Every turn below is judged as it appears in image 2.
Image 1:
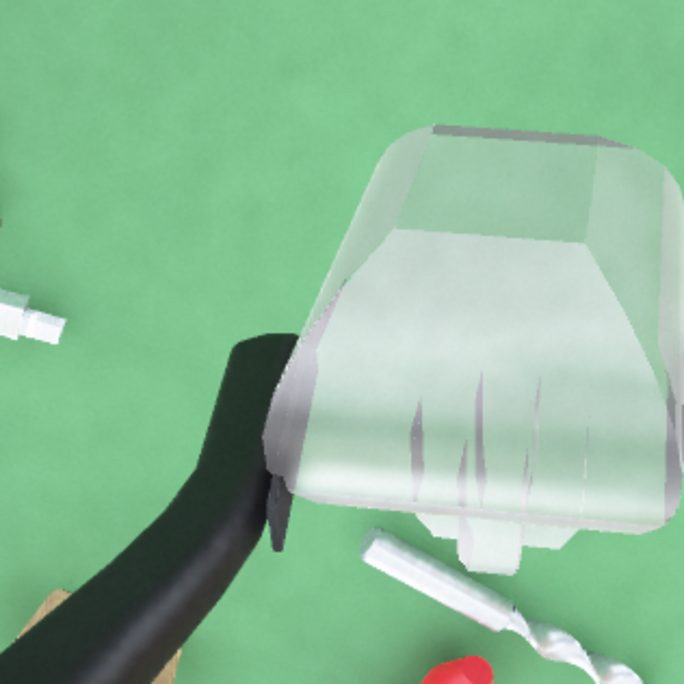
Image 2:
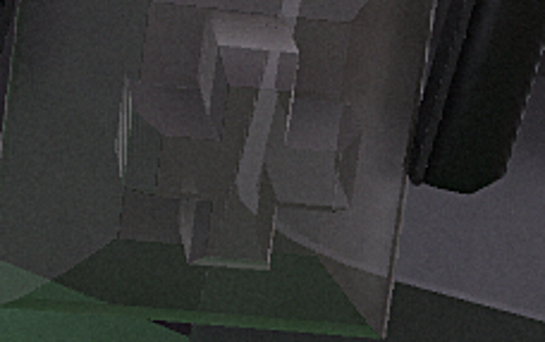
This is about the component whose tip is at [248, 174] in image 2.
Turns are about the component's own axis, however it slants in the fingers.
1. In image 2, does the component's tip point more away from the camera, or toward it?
Toward
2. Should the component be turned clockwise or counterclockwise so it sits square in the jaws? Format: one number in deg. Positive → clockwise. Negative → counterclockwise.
+8
